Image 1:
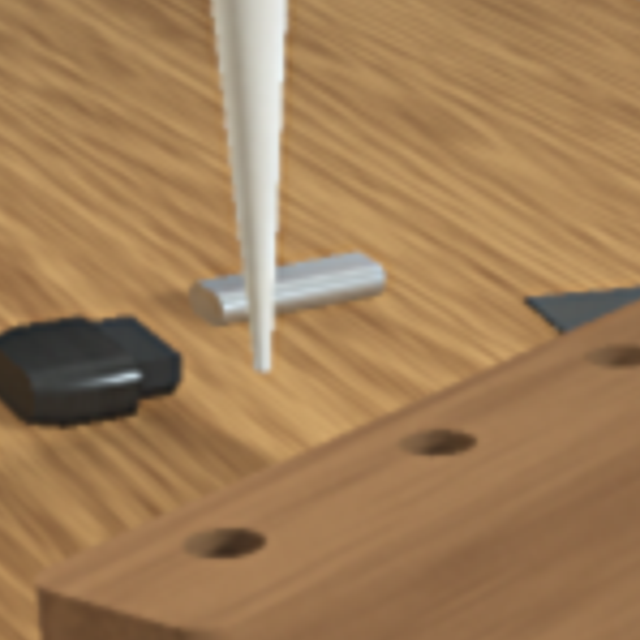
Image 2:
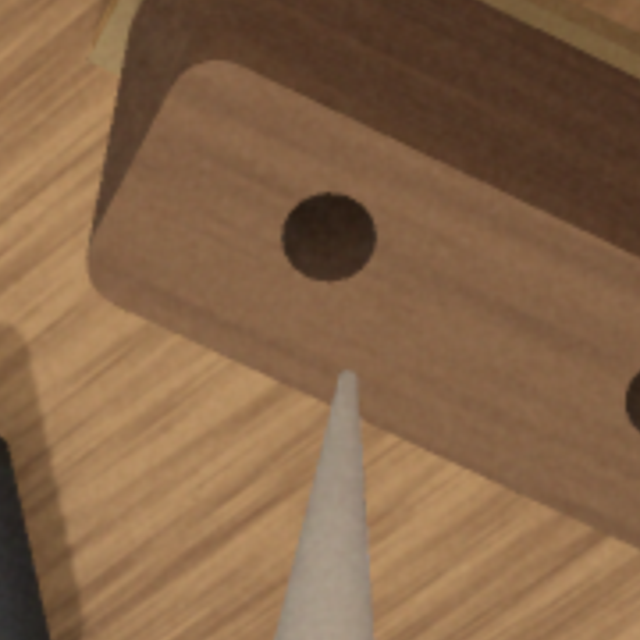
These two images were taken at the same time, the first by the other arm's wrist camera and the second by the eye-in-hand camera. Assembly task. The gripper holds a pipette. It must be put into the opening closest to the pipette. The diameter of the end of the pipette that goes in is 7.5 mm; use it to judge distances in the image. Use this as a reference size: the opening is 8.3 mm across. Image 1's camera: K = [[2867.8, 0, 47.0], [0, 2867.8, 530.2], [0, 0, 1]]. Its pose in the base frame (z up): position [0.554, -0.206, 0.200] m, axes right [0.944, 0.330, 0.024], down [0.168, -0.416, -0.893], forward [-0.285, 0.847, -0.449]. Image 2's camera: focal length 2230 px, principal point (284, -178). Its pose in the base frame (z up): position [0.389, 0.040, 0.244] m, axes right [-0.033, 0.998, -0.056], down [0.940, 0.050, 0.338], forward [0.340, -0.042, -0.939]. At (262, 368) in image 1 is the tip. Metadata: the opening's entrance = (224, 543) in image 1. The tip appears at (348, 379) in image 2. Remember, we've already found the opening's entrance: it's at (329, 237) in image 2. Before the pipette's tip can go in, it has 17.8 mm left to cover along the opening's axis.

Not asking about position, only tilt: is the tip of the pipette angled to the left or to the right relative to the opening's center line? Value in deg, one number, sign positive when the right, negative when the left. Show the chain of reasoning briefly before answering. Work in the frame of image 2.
Tip at (348, 379)
30 mm back along its center line: (328, 599)
If it were straight, that would be at (365, 583)
The difference has a component of 38.1 px to the left
At about 14.91 px/mm, that's 38.1 / 14.91 = 2.6 mm
Its tail end leans asin(2.6 / 30) = 5° that way, so its tip points to the right
So: 5
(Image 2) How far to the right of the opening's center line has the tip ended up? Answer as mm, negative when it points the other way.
0.6
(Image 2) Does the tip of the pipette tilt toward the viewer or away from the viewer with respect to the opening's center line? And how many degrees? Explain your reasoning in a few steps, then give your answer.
Tip at (348, 379)
30 mm back along its center line: (328, 599)
If it were straight, that would be at (365, 583)
The difference has a component of 14.5 px away from the viewer
At about 13.48 px/mm, that's 14.5 / 13.48 = 1.1 mm
Its tail end leans asin(1.1 / 30) = 2° that way, so its tip points toward the viewer
So: 2° toward
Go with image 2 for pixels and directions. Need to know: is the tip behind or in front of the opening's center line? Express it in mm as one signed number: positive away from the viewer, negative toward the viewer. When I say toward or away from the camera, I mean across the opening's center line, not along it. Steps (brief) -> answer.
Image 2: tip at (348, 379), opening at (329, 237)
Image 1: tip at (262, 368), opening at (224, 543)
Let g be the gap along the axis, d the offset away from image 2's camera, and s the offset to the right in image 2
s ≈ 0.6 mm
In image 2 it looks 11.2 mm out along the axis: 0.39 g + 0.92 d = 11.2
In image 1 it looks 16.5 mm out along the axis: 0.93 g - 0.07 d + 0.35 s = 16.5
Solving: g = 17.9 mm, d = 4.6 mm
So: 4.6
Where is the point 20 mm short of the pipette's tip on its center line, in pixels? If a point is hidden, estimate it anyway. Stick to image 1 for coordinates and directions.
(255, 169)
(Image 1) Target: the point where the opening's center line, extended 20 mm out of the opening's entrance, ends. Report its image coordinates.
(211, 349)
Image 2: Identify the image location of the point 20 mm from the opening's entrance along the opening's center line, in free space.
(336, 337)
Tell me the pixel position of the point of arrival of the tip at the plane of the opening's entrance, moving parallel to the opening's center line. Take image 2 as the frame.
(340, 286)
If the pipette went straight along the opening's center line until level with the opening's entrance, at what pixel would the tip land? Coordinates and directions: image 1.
(272, 541)
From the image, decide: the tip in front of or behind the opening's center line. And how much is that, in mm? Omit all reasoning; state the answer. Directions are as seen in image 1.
0.2 mm in front
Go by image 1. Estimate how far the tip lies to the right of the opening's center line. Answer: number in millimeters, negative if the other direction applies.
4.7
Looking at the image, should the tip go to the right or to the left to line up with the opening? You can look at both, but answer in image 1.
Left
